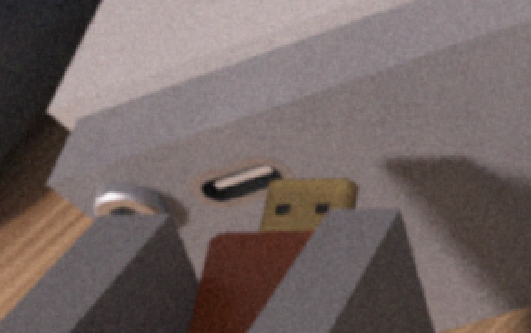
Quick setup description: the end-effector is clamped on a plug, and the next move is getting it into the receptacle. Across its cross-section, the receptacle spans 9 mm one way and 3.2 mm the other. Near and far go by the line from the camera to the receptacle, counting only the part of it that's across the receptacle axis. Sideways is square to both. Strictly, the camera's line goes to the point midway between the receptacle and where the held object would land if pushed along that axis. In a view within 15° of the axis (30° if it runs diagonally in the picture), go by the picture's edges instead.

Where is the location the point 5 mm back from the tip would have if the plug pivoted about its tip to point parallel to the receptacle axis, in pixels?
(303, 223)
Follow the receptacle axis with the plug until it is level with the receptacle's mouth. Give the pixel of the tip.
(330, 129)
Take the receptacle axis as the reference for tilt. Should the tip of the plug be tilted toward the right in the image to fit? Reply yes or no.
yes
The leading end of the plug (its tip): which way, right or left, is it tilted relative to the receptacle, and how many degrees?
Left, 4°
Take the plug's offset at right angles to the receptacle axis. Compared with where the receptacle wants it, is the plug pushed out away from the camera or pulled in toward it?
Pulled in
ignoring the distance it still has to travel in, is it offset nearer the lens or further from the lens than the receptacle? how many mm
nearer the lens, 11.5 mm
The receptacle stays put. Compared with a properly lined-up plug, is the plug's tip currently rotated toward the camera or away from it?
The tip is rotated 13° toward the camera.
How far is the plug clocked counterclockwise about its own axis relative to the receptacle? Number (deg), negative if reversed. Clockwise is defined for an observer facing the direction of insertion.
-17
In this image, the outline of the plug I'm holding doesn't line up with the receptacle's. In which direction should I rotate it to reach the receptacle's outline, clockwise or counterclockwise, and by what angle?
Counterclockwise, 17°.
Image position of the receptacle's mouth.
(241, 183)
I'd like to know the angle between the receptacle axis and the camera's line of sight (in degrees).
50
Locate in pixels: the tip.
(314, 184)
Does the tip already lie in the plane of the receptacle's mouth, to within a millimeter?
no
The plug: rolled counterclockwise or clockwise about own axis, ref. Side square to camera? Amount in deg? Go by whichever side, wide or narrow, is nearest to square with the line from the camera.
28° counterclockwise
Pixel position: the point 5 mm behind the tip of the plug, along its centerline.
(305, 231)
